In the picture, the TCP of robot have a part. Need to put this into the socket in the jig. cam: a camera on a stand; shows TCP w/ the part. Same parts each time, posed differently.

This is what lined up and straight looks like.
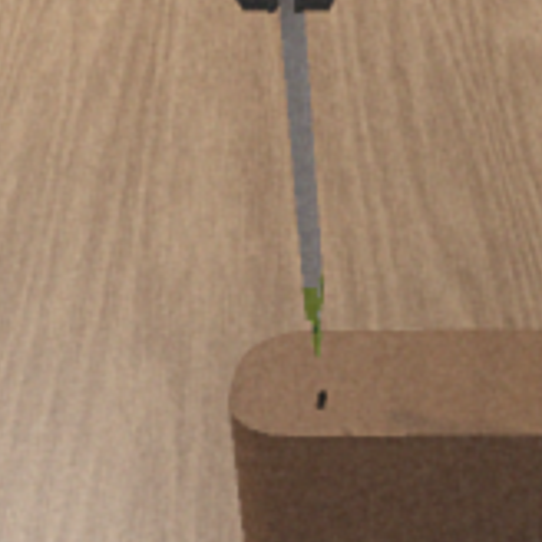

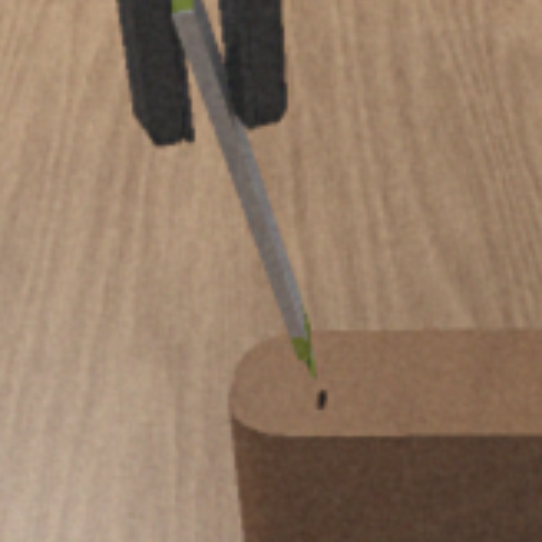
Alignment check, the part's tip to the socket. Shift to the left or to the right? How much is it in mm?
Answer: right, 0.7 mm

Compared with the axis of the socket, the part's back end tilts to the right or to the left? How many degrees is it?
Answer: left, 8°

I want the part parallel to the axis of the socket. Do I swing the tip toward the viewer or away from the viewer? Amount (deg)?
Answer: toward, 21°

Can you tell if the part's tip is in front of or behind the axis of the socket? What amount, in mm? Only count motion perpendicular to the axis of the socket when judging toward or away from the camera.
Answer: in front, 5.4 mm

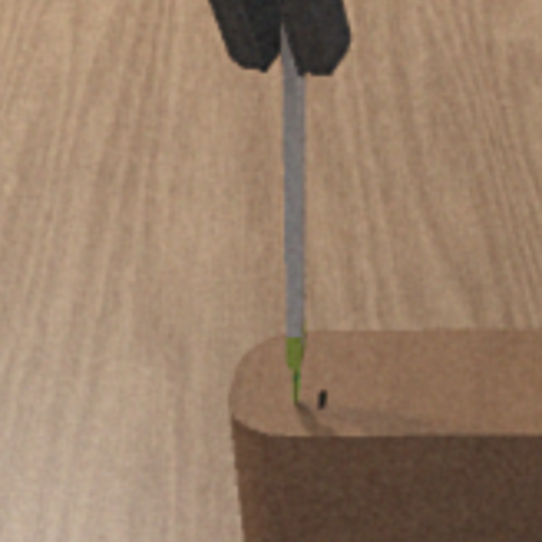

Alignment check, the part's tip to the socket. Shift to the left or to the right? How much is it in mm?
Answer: right, 3.5 mm

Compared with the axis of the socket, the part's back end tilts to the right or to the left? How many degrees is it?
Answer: right, 4°

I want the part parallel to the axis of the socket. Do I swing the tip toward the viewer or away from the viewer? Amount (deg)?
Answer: 0°

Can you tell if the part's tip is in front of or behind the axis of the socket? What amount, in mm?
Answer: in front, 0.6 mm

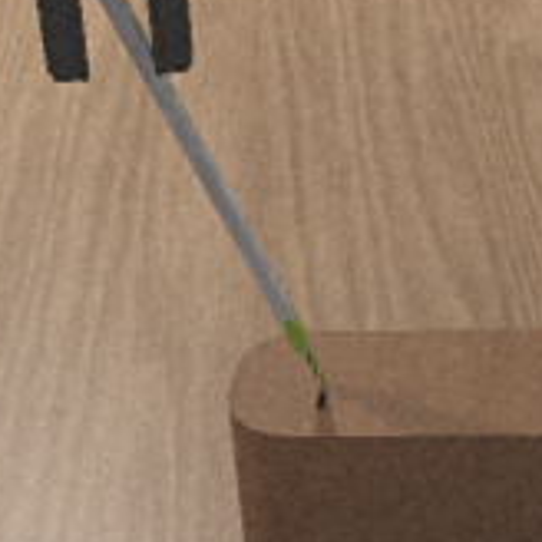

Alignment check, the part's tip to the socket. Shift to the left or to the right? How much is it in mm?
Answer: left, 0.5 mm

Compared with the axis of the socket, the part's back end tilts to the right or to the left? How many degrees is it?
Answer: left, 21°

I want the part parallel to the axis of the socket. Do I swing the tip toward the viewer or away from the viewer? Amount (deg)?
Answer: away, 5°

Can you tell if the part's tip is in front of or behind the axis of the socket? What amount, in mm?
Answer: behind, 3.6 mm

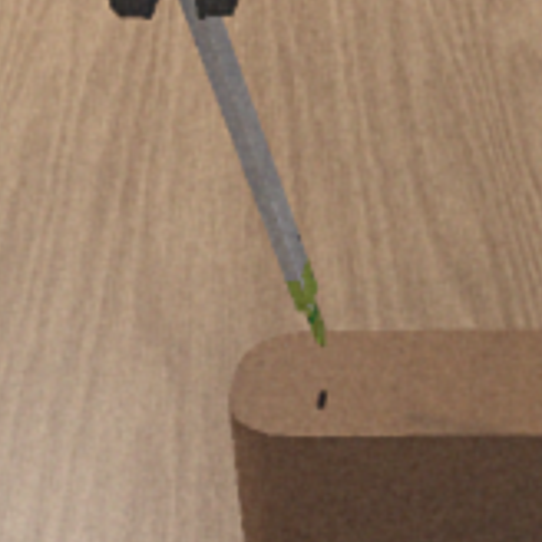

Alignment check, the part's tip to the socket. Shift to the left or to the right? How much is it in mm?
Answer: left, 0.9 mm

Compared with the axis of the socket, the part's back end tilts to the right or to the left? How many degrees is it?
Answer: left, 13°

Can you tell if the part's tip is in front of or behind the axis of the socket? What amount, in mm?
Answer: behind, 0.5 mm

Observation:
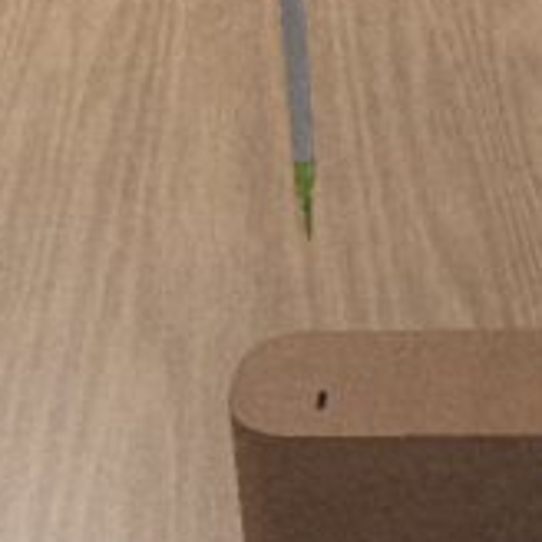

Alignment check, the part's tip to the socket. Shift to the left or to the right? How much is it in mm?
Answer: 0.0 mm

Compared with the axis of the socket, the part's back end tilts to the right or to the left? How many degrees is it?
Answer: 0°

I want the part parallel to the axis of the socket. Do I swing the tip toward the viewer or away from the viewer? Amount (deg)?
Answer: 0°

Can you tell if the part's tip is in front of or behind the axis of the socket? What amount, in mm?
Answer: behind, 0.2 mm

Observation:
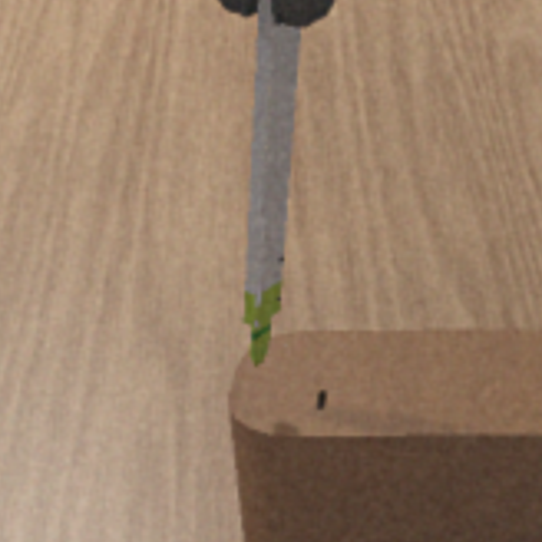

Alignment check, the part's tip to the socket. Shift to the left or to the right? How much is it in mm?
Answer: right, 8.2 mm

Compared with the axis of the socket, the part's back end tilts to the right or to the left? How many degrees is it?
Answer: right, 7°

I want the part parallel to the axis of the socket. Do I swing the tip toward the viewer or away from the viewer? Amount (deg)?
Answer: 0°

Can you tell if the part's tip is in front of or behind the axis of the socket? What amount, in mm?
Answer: behind, 1.9 mm

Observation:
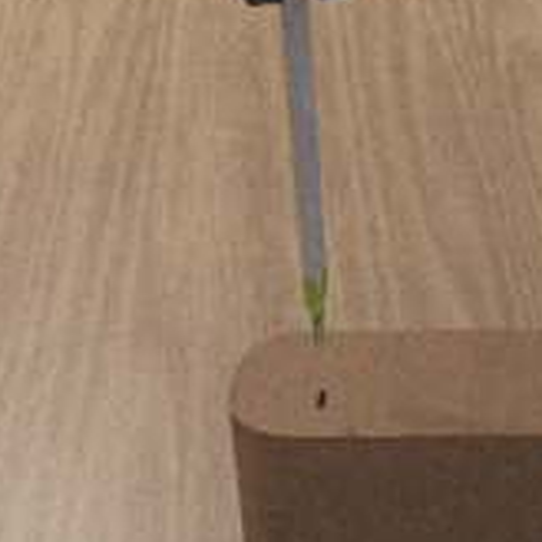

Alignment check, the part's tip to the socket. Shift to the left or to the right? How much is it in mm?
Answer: left, 0.3 mm

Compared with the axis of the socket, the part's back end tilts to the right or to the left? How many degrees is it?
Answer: 0°

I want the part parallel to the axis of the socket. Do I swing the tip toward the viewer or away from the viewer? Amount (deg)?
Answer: away, 1°

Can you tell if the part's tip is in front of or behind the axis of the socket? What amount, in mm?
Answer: behind, 1.1 mm
